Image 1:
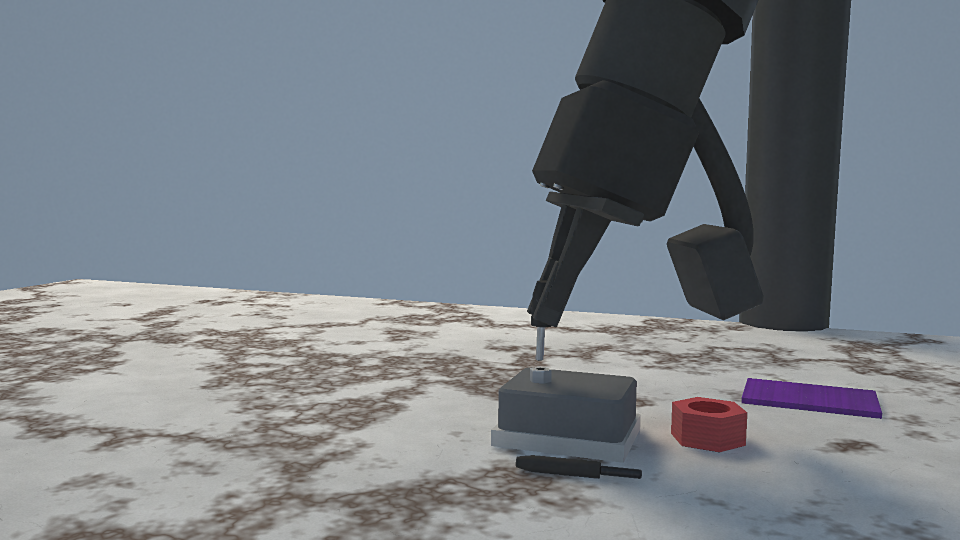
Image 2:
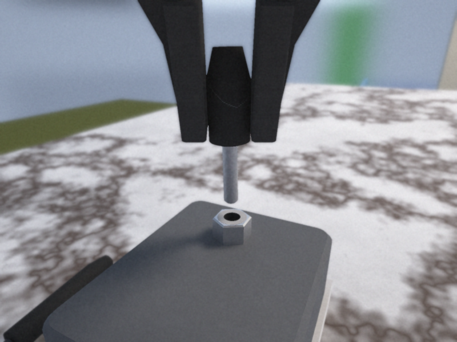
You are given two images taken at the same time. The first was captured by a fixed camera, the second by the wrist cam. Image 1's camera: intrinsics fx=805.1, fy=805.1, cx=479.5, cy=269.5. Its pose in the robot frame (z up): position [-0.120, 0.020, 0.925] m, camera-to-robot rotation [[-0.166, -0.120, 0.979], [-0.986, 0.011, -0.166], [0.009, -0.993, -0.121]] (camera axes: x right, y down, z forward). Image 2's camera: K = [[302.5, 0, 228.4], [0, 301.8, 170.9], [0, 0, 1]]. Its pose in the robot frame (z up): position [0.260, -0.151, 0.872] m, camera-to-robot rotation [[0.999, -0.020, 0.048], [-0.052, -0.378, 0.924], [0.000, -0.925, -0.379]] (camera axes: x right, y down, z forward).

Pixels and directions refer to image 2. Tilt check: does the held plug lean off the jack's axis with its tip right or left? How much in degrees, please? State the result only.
1° right

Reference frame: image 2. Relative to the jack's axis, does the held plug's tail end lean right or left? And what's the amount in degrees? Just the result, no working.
1° left

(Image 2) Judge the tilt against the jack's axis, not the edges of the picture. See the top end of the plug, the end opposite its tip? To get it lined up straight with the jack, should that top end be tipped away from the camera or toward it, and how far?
Away from the camera, 2 degrees.

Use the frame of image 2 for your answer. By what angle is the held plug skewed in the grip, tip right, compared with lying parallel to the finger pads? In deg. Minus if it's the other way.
1
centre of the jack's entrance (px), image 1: [540, 368]
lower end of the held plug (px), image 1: [539, 360]
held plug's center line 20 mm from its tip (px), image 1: [541, 321]
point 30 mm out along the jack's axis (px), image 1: [541, 310]
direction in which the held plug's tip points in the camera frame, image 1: [-0.04, 0.99, 0.14]
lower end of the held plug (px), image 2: [231, 201]
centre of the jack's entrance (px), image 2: [232, 216]
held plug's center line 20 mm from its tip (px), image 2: [229, 132]
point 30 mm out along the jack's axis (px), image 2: [232, 110]
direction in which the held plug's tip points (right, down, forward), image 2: [0.02, 0.91, 0.41]
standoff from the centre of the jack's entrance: 4 mm
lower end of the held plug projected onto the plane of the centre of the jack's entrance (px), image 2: [231, 215]
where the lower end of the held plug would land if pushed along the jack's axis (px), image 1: [539, 369]

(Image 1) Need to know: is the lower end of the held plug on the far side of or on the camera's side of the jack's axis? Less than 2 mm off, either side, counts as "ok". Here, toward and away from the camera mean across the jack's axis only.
ok

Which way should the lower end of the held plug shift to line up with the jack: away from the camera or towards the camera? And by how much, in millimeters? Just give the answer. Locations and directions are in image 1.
0 mm
